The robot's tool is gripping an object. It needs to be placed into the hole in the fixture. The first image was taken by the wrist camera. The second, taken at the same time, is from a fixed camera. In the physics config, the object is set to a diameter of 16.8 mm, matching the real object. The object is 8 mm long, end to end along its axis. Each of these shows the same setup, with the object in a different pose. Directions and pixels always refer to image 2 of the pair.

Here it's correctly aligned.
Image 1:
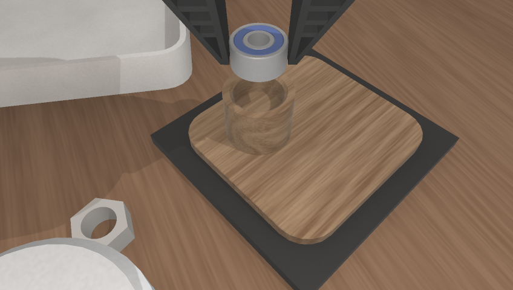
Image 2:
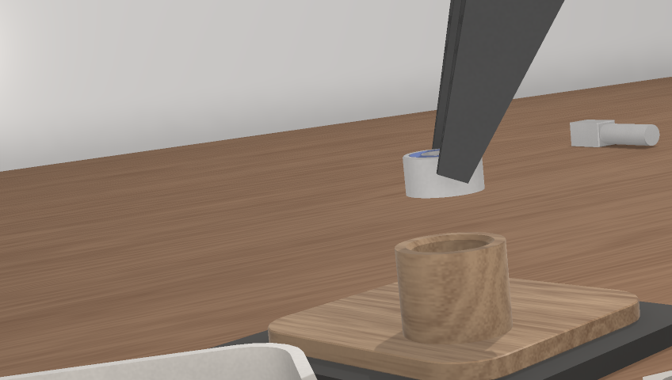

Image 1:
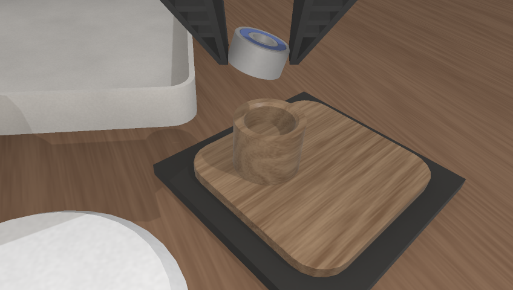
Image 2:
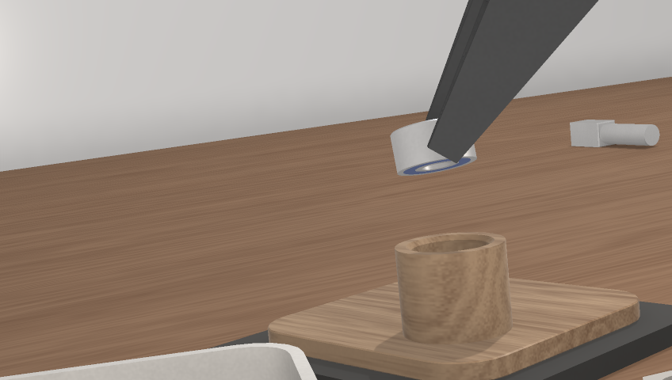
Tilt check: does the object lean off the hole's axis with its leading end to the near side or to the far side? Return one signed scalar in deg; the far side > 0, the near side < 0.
-16

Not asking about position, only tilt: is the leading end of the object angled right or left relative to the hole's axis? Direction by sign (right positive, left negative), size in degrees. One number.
6

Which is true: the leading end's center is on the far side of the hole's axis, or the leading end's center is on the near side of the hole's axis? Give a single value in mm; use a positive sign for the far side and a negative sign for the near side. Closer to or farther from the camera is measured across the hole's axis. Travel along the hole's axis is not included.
-6.2
